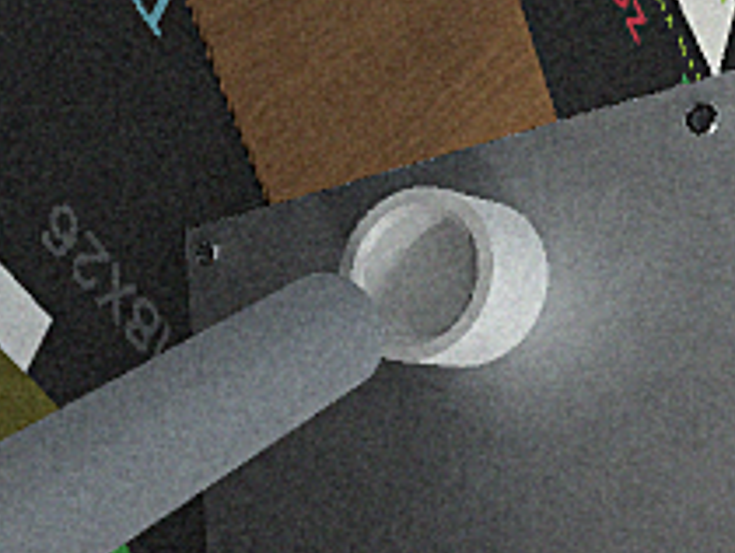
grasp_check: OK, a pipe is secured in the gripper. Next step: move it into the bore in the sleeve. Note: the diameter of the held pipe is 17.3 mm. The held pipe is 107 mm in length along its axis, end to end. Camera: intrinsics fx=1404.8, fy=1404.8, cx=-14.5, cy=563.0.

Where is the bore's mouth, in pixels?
(412, 274)
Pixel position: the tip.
(328, 332)
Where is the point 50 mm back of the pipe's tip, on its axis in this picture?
(123, 456)
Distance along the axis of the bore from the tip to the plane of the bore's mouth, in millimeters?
9.8 mm
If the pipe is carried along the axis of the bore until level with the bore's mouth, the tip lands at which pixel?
(366, 336)
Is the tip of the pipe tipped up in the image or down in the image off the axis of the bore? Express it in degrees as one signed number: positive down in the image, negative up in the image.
-20
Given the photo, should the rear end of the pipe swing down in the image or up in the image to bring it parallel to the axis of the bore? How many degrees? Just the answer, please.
up, 20°
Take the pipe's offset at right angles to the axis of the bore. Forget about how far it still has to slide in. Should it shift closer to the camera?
Yes
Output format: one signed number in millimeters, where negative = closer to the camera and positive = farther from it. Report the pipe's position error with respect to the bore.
5.6
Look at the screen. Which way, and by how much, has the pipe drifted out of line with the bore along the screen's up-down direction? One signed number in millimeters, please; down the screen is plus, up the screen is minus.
+9.5 mm
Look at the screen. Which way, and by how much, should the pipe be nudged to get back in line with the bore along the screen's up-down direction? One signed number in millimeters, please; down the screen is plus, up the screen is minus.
-9.5 mm
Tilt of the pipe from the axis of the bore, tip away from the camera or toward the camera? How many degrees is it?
away, 8°
